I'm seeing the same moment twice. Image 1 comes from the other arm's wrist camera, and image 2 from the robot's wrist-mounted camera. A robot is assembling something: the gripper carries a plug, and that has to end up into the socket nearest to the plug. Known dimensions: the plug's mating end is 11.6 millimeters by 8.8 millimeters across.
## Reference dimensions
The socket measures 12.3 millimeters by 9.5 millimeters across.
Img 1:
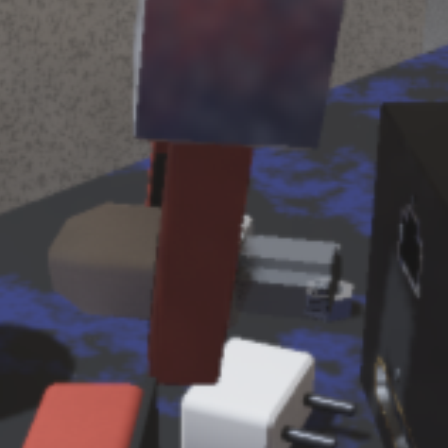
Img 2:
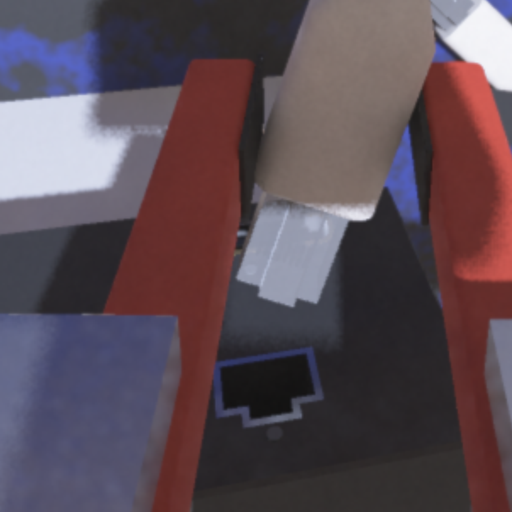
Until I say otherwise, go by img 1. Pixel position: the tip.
(334, 282)
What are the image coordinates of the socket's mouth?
(410, 251)
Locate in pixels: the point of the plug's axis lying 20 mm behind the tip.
(213, 269)
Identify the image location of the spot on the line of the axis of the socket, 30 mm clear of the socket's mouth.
(218, 255)
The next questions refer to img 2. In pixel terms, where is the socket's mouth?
(266, 380)
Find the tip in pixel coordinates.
(277, 278)
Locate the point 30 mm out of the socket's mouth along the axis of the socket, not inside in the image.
(259, 190)
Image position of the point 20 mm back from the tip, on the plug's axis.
(323, 152)
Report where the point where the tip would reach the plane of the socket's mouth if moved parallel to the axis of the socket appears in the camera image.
(279, 342)
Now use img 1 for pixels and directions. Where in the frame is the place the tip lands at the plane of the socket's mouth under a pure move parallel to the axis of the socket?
(403, 280)
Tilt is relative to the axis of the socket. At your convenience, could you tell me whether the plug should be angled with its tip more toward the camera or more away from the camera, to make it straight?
Away
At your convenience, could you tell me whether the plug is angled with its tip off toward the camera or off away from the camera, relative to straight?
Toward
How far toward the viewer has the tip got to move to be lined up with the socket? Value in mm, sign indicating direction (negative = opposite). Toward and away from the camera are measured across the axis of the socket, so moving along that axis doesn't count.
5
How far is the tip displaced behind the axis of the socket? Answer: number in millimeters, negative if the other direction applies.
5
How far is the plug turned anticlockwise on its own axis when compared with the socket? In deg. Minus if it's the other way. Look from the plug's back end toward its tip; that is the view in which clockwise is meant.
-12
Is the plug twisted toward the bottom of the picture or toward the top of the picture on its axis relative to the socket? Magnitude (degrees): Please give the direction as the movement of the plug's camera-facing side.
12 deg down
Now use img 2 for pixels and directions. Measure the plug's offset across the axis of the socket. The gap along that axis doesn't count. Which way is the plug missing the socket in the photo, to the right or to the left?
It's missing it to the right.
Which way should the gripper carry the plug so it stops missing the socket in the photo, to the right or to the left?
It should carry it to the left.
